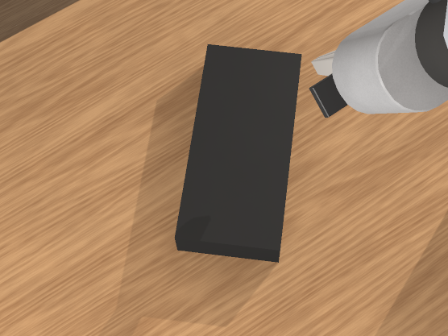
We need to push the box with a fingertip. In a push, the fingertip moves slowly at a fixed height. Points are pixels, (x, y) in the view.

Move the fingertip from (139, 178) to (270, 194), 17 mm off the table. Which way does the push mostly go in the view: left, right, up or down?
right

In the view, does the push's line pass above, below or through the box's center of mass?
Below it

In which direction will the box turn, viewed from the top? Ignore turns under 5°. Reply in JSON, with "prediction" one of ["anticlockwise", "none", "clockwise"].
{"prediction": "anticlockwise"}
